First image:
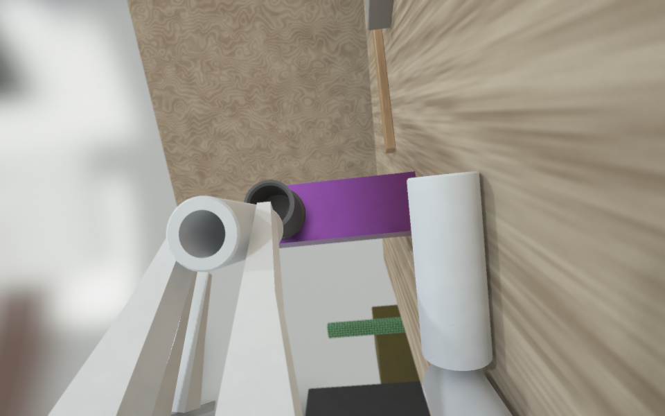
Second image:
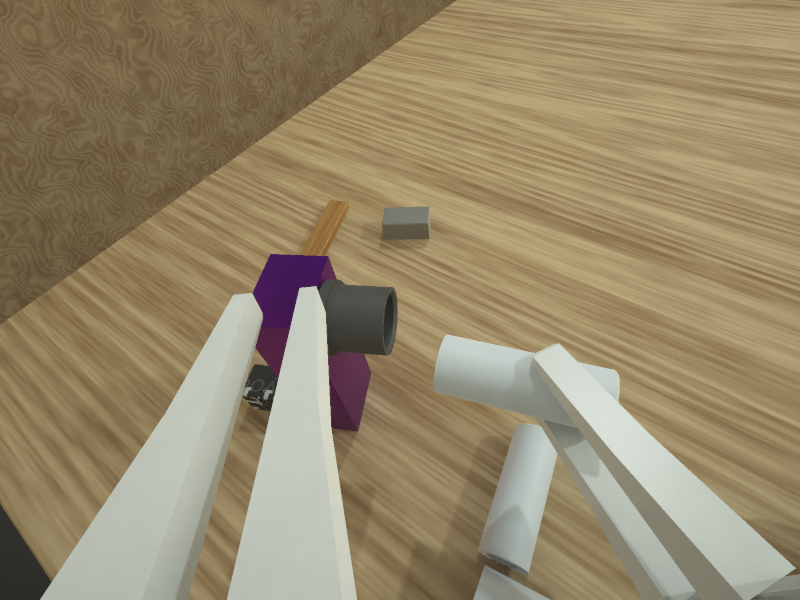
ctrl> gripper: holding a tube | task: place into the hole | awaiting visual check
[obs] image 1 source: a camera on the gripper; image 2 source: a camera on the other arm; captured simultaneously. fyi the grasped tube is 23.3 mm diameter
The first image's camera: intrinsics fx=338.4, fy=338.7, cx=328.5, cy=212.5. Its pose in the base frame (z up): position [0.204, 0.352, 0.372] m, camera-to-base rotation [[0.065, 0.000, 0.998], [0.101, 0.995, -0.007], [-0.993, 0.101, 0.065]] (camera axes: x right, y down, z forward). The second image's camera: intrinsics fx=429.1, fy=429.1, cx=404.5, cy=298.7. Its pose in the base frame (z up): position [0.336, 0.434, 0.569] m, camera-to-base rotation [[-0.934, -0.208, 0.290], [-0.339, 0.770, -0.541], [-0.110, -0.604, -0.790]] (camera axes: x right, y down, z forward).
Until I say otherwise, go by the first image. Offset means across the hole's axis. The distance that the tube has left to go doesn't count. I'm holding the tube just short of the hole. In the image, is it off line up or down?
down
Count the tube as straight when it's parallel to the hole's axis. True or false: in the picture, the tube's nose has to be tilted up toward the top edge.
False
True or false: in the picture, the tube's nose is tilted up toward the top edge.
True
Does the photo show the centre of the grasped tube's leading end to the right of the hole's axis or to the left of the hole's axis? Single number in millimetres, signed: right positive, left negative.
+2.4
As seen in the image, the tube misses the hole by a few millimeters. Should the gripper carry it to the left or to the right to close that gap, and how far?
To the left, 2.4 mm
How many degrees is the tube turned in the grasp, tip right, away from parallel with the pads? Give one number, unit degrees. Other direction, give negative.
0
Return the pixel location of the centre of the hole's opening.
[268, 204]
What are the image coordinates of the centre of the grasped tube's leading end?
[259, 229]
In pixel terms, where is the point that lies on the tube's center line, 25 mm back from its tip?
[243, 230]
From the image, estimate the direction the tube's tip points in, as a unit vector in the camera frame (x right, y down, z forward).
[0.08, 0.03, 1.00]
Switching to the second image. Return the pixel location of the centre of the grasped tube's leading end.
[441, 363]
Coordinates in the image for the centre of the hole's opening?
[390, 321]
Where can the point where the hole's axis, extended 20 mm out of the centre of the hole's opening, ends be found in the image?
[436, 324]
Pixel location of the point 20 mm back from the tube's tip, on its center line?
[491, 374]
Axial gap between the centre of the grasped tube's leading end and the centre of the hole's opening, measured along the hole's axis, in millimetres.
23.8 mm
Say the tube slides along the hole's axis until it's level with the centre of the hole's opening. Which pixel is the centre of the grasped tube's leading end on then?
[383, 358]
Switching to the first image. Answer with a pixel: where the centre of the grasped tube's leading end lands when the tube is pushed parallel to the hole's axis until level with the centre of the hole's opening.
[271, 235]
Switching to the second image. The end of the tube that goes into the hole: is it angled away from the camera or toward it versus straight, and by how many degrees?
Away from the camera, 5°
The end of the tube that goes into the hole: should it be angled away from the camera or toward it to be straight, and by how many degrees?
Toward the camera, 5°
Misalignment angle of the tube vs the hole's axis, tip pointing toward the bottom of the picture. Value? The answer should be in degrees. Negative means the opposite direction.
-8
